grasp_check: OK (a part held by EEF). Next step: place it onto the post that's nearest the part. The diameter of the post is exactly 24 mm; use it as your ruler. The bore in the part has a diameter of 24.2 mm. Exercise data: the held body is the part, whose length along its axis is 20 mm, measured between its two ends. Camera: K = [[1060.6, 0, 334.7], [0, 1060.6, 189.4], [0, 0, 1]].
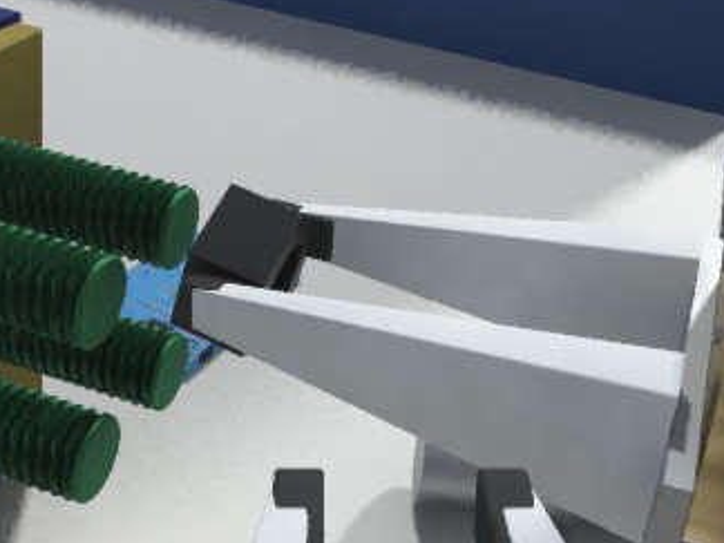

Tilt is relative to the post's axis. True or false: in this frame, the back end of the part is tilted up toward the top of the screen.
False
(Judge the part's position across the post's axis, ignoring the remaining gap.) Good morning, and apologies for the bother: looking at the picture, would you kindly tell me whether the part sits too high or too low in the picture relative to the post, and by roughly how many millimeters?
Too low, by 4.2 mm
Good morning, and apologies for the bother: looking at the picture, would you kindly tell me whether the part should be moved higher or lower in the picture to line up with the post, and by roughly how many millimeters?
Higher, by 4.2 mm
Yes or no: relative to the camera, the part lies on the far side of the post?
No
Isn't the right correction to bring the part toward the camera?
No
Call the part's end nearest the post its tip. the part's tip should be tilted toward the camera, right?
no
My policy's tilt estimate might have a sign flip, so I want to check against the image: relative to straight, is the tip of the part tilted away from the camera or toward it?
The tip is tilted toward the camera.
